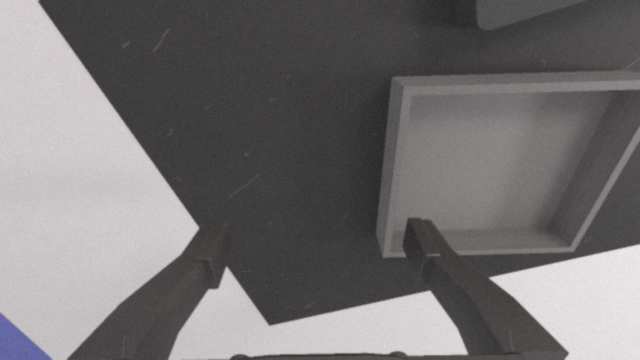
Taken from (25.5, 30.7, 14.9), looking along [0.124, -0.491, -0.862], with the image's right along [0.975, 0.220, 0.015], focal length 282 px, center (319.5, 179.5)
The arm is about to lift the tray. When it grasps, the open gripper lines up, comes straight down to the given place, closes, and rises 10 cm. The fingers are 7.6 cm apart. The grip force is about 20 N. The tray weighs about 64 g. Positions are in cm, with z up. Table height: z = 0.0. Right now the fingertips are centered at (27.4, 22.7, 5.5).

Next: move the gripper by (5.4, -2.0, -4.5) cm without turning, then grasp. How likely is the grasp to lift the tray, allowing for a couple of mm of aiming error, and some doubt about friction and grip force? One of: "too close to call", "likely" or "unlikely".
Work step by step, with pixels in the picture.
Open fingertips: (333, 224) and (453, 223)
Their height above the table: 1.0 cm
Way in: clear.
The fingers overlap it by 1.2 cm from their tips.
Width at the pads: 0.4 cm
Once gripped, the pads press on it head-on.
Weight: about 64 g
Center of mass: (488, 169), 6.8 cm horizontally from the middle of where it's gripped
The pads can hold that.
Answer: likely

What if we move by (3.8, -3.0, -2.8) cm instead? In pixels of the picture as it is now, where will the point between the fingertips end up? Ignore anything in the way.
(368, 250)

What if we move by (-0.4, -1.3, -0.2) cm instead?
(302, 250)
